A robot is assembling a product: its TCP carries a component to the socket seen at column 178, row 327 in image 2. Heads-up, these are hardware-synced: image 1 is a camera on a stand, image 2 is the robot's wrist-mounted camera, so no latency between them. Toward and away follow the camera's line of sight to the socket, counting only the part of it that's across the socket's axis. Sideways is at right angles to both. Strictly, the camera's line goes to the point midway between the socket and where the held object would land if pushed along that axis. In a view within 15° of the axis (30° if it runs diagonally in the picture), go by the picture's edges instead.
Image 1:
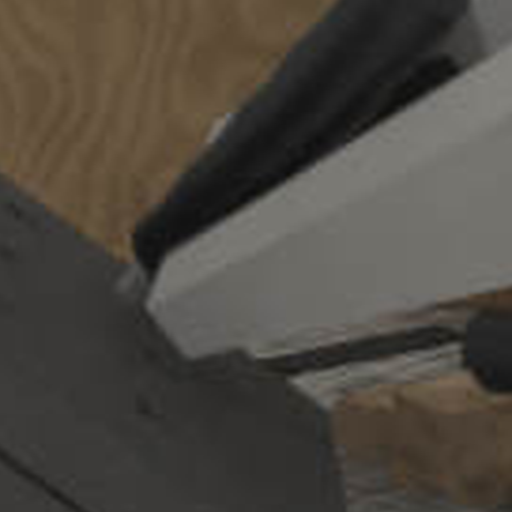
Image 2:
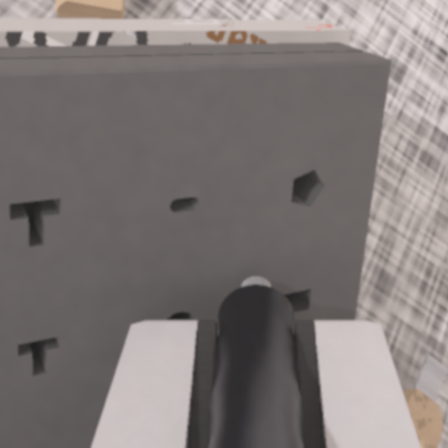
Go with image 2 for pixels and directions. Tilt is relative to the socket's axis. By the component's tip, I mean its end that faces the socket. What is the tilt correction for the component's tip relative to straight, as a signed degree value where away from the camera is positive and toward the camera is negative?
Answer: -17°
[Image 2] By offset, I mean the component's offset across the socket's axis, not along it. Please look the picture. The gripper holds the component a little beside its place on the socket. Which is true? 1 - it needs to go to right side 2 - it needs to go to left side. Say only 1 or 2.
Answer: 2
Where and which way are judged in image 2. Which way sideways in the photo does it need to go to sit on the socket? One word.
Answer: left
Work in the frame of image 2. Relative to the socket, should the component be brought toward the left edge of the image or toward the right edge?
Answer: It should be brought toward the left edge.
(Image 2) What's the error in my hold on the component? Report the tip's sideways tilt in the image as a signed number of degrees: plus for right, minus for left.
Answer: 22°
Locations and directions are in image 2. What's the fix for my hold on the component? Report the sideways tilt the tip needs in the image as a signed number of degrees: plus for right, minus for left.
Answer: -22°
